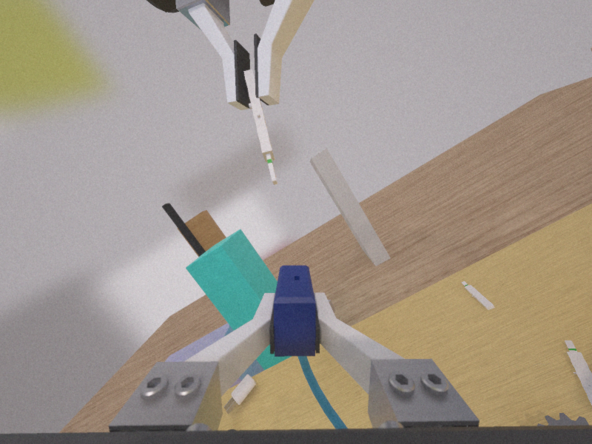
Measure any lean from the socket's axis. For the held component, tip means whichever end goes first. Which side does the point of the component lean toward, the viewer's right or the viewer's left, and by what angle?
The viewer's right, 12°
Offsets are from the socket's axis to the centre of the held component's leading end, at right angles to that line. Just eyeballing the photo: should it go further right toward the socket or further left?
It should go further right.
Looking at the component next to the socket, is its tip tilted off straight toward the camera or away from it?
Its tip is tilted off toward the camera.
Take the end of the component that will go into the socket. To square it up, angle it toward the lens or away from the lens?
Away from the lens
